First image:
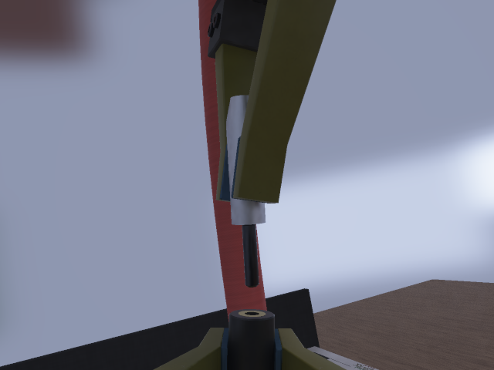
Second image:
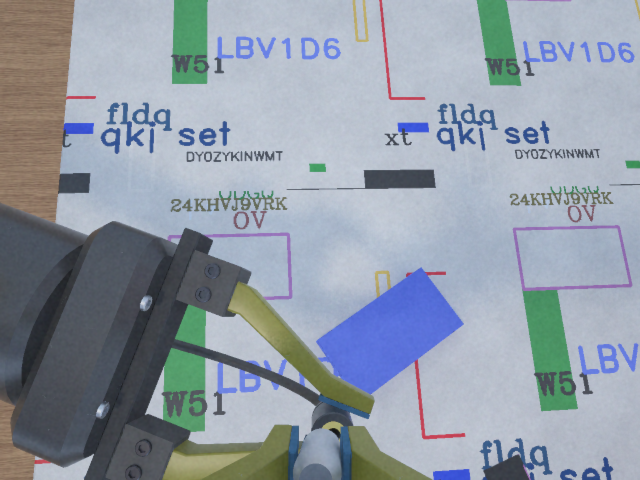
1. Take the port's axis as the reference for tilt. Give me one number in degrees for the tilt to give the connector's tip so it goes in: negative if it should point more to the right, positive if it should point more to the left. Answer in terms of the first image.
+4°

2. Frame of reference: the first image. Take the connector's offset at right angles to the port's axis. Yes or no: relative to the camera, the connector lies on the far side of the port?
No

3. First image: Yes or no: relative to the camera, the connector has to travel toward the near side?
No

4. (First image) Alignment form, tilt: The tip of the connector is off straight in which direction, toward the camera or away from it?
The tip is off straight by 4° away from the camera.
